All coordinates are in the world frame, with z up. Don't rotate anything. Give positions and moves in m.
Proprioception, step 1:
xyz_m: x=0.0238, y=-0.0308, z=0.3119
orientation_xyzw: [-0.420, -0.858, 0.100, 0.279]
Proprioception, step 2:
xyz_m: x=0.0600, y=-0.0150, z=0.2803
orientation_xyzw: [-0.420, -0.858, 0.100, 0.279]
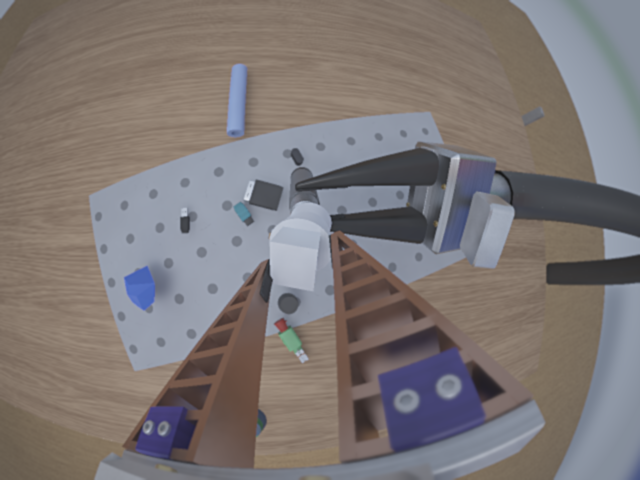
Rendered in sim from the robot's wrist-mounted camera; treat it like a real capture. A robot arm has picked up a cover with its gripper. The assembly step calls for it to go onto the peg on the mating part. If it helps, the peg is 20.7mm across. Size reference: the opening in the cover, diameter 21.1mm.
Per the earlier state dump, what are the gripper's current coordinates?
x=0.0600, y=-0.0150, z=0.2803

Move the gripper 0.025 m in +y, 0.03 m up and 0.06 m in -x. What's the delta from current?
x=-0.0600, y=0.0250, z=0.0300

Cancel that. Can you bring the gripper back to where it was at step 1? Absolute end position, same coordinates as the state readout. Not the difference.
x=0.0238, y=-0.0308, z=0.3119

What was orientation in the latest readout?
[-0.420, -0.858, 0.100, 0.279]
